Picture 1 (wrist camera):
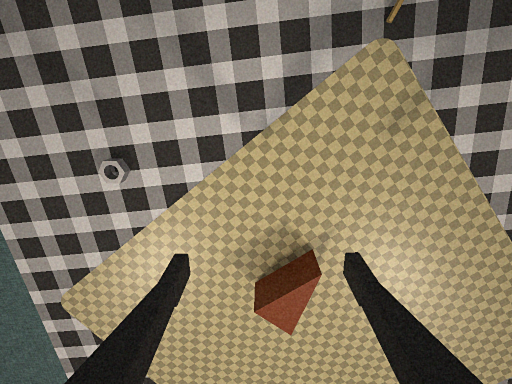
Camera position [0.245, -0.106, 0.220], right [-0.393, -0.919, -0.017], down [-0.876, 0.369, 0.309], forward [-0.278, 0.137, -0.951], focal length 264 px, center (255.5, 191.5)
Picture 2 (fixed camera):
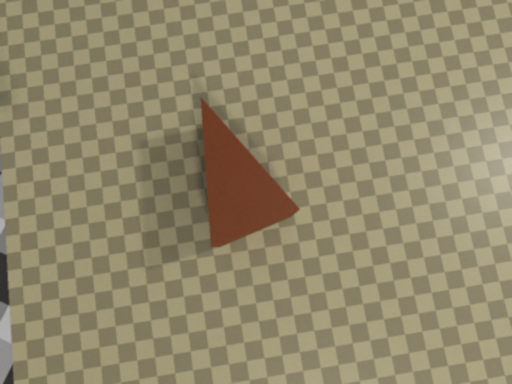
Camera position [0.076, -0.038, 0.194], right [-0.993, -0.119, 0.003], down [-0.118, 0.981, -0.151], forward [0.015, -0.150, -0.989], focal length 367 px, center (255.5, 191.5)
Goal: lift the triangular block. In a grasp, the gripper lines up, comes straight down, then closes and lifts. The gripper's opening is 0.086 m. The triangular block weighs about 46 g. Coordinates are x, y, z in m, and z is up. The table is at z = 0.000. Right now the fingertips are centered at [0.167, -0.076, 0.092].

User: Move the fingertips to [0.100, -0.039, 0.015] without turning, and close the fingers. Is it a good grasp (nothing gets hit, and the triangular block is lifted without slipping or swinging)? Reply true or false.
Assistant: false
